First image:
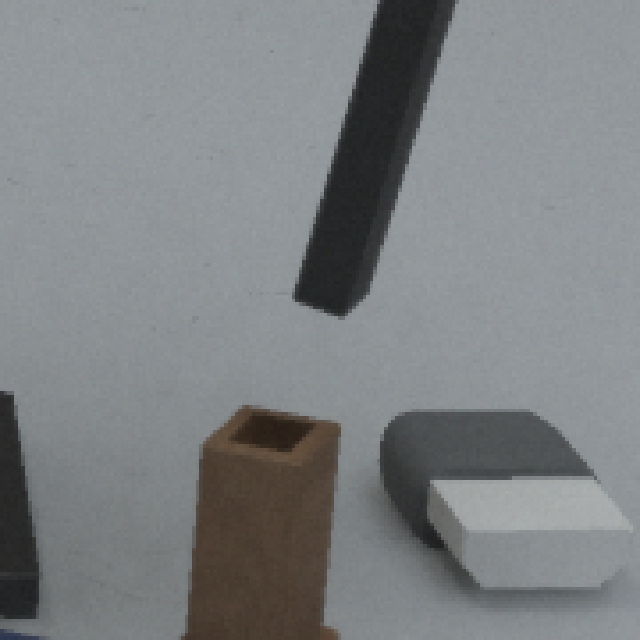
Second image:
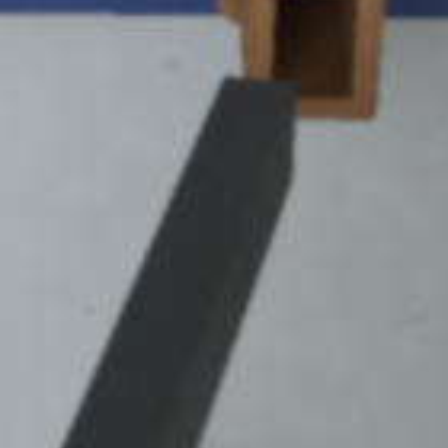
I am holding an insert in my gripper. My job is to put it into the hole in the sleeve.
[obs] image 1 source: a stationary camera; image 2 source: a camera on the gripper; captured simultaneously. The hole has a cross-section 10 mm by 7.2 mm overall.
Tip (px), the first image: (329, 299)
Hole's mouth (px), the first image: (272, 432)
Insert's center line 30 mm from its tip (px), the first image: (407, 35)
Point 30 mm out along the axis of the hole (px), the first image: (295, 165)
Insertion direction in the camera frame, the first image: [-0.06, 0.90, 0.43]
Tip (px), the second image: (259, 126)
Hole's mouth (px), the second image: (313, 45)
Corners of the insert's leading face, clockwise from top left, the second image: (224, 73), (298, 80), (294, 178), (221, 171)
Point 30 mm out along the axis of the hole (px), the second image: (330, 207)
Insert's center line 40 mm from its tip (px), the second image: (160, 378)
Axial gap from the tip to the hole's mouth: 16.0 mm
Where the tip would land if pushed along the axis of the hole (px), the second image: (255, 45)
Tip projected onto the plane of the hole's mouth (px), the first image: (316, 440)
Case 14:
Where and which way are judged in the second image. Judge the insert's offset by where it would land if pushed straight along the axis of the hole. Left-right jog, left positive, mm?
-5.0 mm
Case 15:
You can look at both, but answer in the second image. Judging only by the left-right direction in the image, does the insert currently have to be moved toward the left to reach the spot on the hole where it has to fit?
No
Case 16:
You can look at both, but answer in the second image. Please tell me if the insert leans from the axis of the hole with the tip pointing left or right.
Right
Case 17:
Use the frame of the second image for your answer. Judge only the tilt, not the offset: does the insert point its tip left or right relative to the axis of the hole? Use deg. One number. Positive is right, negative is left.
11
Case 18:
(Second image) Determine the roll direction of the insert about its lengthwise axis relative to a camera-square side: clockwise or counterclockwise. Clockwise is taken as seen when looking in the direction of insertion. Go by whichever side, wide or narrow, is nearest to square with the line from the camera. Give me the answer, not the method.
Counterclockwise
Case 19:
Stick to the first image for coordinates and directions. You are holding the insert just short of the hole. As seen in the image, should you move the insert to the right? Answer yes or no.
No
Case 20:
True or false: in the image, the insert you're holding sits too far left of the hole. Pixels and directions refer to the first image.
False
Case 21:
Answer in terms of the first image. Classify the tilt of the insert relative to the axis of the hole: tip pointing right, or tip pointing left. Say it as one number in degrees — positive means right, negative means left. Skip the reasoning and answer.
-11
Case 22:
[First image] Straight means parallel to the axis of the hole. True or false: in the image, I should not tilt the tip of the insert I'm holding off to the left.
True
